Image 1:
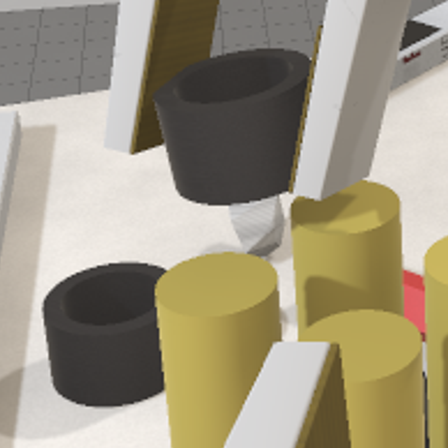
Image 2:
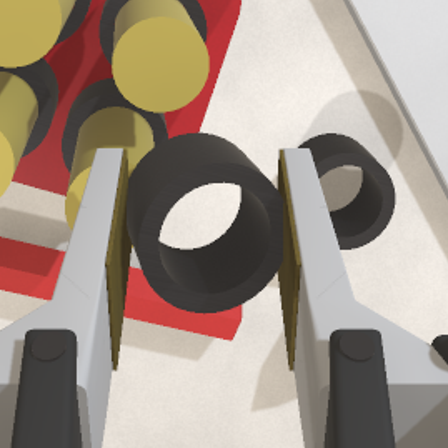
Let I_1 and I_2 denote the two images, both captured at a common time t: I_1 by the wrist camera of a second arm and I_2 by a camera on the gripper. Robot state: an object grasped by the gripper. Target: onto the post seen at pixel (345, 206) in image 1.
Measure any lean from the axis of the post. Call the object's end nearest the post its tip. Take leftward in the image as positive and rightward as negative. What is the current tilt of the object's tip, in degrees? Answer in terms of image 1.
-8°

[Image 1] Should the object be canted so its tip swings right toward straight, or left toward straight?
Left

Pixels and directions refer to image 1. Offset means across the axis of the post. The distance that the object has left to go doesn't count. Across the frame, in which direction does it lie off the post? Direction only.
left

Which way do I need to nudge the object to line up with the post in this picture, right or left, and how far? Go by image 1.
Right, 15.7 mm

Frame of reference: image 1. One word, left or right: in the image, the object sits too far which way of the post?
left

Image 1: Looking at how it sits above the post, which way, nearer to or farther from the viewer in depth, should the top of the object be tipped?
Toward the viewer
